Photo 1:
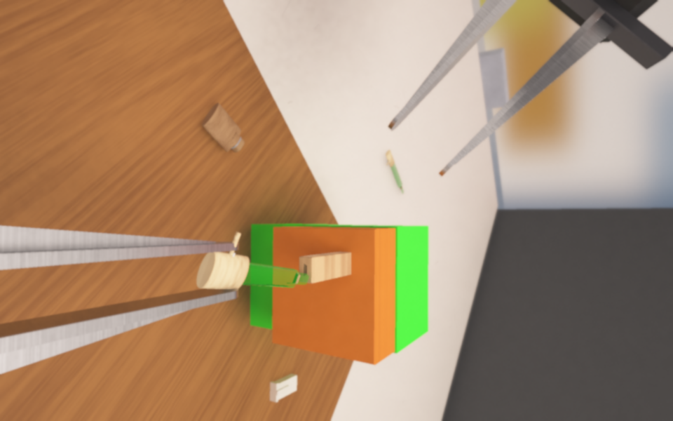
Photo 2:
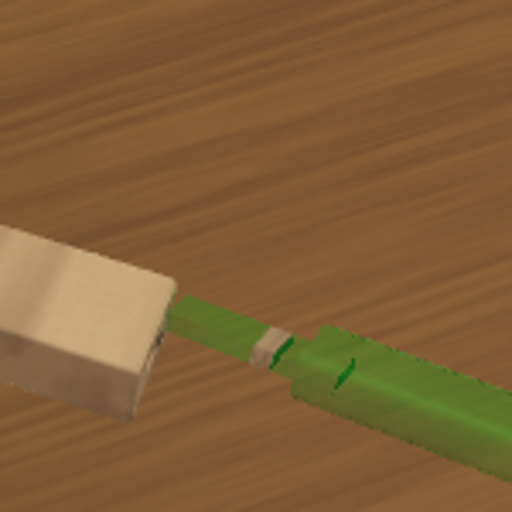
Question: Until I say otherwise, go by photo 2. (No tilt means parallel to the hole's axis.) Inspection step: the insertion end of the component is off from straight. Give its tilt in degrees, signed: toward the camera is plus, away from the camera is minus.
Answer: -12.4°
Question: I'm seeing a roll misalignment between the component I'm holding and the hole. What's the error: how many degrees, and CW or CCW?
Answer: 16.3° CW
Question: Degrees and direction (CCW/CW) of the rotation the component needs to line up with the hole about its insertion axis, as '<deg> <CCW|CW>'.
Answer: 16.3 CCW
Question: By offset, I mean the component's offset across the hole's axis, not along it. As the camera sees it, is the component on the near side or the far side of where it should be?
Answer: the far side
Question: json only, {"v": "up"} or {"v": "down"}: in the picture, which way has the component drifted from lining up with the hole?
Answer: {"v": "up"}
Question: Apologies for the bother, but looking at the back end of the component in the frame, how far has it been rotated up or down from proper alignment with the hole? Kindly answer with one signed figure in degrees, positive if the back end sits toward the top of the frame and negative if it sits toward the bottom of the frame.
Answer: -3.3°
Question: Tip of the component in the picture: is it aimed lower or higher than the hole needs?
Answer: higher
